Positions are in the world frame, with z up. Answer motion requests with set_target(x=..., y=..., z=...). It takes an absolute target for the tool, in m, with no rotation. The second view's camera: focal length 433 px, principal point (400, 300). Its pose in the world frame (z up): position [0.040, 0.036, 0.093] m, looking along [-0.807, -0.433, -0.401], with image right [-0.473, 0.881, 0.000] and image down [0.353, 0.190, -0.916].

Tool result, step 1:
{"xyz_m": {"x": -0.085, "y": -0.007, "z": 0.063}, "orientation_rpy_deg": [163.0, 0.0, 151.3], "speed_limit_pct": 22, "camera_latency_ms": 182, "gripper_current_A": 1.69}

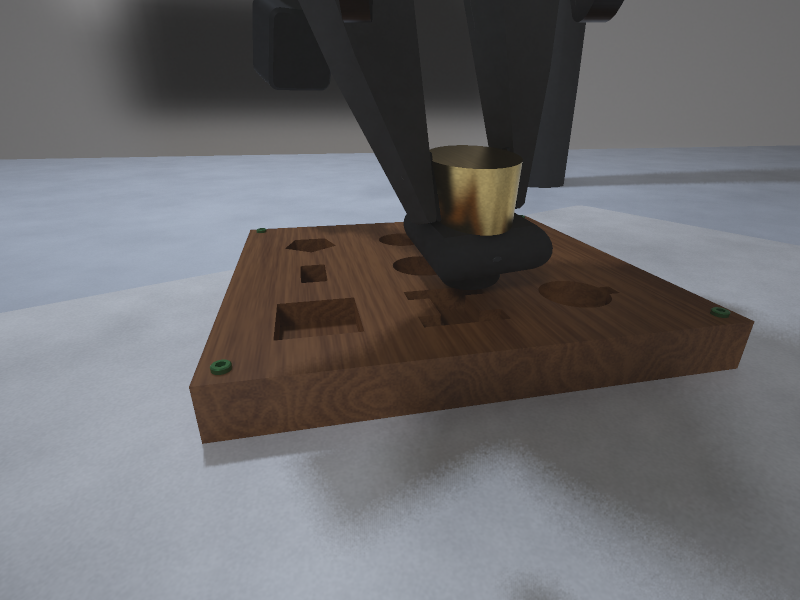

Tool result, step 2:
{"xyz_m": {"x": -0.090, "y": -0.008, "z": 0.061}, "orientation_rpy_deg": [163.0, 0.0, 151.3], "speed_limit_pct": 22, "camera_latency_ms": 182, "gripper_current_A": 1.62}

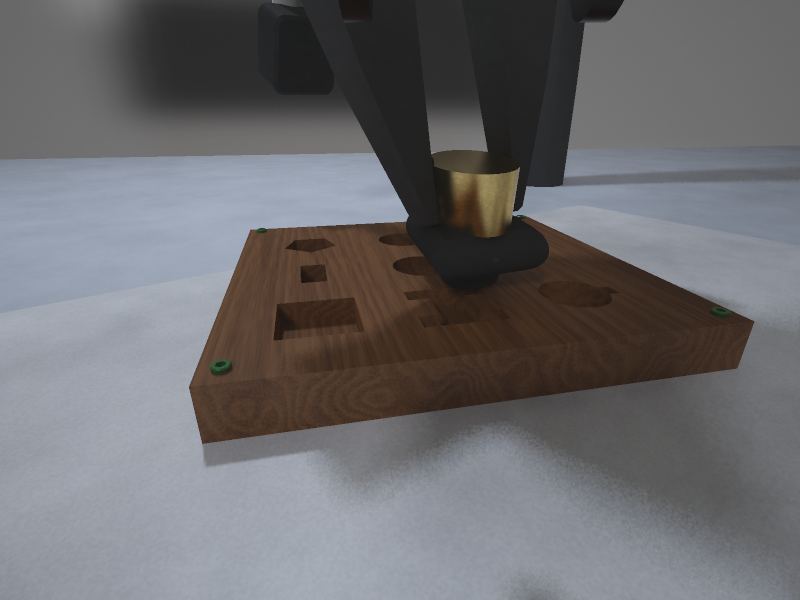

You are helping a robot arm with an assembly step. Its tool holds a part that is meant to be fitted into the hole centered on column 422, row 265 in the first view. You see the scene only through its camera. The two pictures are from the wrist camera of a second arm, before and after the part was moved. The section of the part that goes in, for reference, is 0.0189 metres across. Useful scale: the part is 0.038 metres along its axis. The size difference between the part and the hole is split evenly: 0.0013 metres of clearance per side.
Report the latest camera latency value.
182 ms
